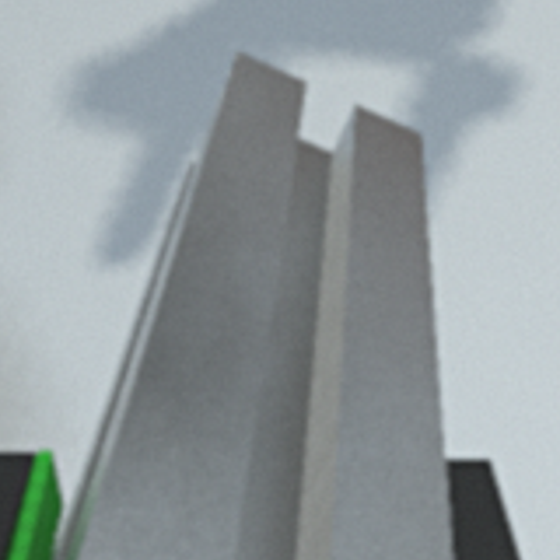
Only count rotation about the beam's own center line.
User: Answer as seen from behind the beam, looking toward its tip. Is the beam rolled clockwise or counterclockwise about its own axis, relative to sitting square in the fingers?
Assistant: clockwise
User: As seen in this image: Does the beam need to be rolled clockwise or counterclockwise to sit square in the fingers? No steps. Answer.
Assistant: counterclockwise
